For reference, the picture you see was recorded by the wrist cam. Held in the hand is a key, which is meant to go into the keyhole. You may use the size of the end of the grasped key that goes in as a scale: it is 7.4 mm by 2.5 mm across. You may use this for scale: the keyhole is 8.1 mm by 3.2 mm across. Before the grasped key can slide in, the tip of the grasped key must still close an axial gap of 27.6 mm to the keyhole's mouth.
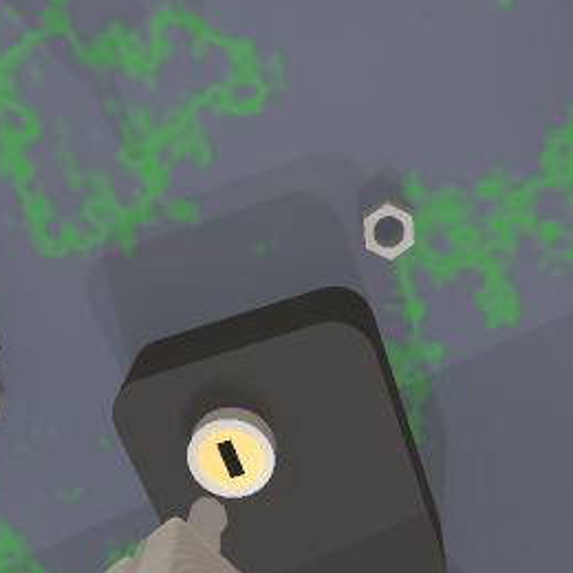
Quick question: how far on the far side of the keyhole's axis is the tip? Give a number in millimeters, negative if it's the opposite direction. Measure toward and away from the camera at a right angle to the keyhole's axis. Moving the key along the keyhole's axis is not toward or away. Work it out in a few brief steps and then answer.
Tip at [214, 507], keyhole at [230, 459]
Gap along the axis ≈ 27.6 mm
Pushed straight in, it lands at [230, 439]
Its miss has a component of 19.3 px to the near side
Scale that way ≈ 4.51 px/mm
Offset = 19.3 / 4.51 = 4.3 mm
Final answer: -4.3
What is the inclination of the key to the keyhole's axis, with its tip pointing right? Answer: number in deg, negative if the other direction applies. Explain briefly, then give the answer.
Tip at [214, 507]
10 mm back along its center line: [207, 534]
If it were straight, that would be at [207, 536]
The difference has a component of 1.2 px left
At about 6.05 px/mm, that's 1.2 / 6.05 = 0.2 mm
Its rear end leans asin(0.2 / 10) = 1° that way, so its tip points right
Final answer: +1
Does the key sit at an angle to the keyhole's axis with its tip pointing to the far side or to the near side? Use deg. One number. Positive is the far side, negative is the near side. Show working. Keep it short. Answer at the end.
If it were straight, the key would be seen about 30° from end-on
It's seen about 28° from end-on
Its rear end leans 30 - 28 = 2° to the near side, so its tip points to the far side
Final answer: +2
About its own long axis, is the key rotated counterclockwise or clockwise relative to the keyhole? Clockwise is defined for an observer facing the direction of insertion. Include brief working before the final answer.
Across its tip, its midline runs from [210, 502] to [219, 511]
Matched to the keyhole, that would run from [212, 501] to [217, 512]
So it's rolled about 23° counterclockwise
Final answer: counterclockwise
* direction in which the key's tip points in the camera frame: [0.01, -0.49, 0.87]
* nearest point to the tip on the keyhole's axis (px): [215, 528]
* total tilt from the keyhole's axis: 2 deg
